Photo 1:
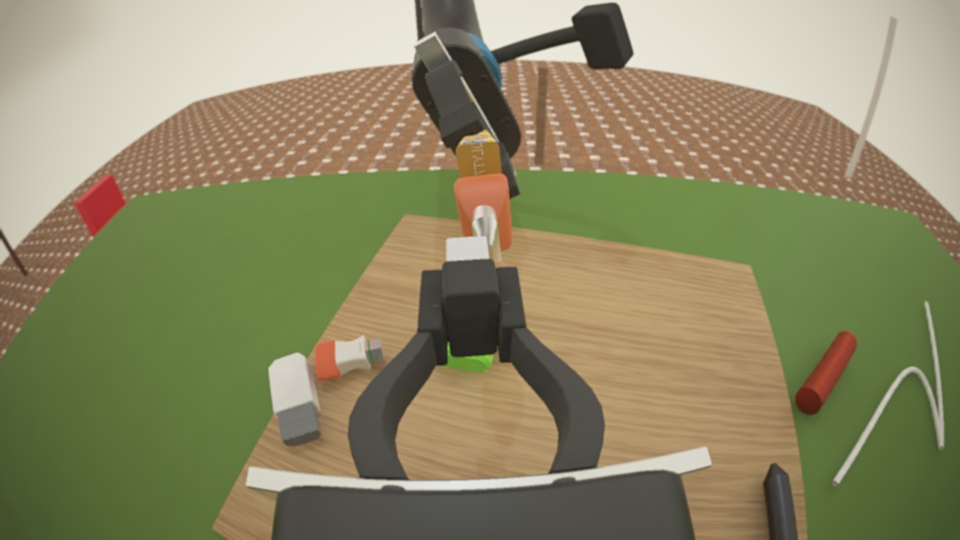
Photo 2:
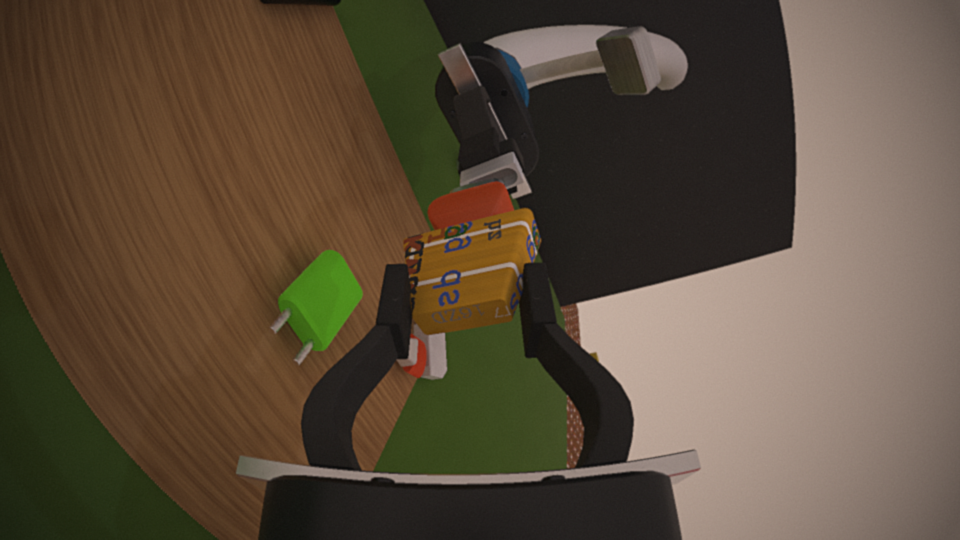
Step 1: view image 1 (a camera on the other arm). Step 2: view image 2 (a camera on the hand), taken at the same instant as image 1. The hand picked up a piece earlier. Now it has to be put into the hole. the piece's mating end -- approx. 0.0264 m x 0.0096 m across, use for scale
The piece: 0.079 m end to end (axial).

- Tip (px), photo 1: (488, 254)
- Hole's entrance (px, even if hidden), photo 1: (467, 270)
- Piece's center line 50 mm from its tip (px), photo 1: (482, 184)
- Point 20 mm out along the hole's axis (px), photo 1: (464, 232)
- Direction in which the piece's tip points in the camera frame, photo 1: [0.04, 0.69, -0.72]
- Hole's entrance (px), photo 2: (491, 183)
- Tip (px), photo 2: (477, 185)
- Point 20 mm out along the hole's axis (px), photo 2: (492, 206)
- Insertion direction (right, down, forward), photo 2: [0.01, -0.71, 0.71]
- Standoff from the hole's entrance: 10.9 mm
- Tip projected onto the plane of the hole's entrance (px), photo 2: (477, 173)
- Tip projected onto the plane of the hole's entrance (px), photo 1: (491, 276)
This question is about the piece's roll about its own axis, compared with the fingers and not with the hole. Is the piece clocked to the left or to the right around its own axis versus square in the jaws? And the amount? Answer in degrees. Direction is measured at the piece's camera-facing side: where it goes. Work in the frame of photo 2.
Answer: Left, 20°
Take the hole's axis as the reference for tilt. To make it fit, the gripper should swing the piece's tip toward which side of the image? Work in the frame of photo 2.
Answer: Left
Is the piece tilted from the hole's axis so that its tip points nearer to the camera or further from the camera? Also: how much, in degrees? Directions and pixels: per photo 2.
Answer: Further, 2°
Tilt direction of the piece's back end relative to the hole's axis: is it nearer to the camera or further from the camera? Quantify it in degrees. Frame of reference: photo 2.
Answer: Nearer, 2°
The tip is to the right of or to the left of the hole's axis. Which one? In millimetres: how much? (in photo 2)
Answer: Left, 6.8 mm
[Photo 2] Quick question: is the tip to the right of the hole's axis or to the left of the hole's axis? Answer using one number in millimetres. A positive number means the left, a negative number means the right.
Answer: 6.8
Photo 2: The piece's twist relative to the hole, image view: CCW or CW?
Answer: CW
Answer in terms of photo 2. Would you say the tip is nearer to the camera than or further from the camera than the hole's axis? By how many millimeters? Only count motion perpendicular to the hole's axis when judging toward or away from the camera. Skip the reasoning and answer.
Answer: Nearer, 5.7 mm
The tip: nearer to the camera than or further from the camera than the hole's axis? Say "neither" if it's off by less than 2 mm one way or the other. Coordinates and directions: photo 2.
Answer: Nearer
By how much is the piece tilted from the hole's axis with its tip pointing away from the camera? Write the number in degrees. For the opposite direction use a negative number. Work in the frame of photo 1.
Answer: -2
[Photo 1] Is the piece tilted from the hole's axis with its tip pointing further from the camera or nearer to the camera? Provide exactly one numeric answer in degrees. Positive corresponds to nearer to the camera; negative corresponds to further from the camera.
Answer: 2
